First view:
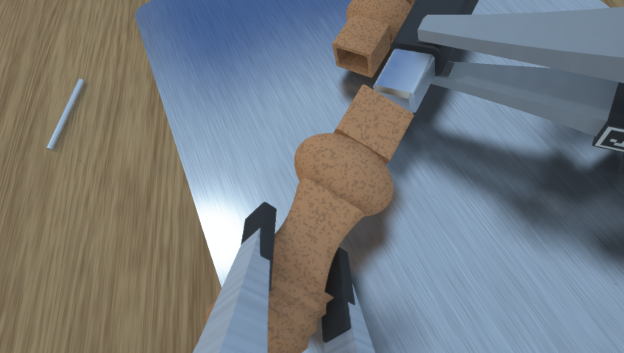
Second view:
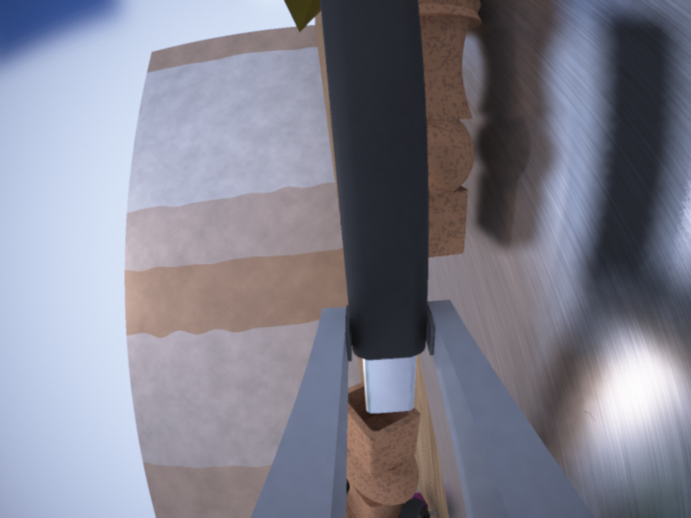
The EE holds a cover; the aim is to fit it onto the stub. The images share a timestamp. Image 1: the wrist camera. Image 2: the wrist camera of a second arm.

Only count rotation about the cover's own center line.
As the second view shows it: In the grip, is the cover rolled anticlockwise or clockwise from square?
clockwise
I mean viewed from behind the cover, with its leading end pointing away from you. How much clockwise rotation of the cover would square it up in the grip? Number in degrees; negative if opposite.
+25
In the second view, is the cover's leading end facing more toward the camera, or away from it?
toward
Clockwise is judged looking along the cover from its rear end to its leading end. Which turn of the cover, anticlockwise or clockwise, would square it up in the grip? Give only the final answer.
clockwise
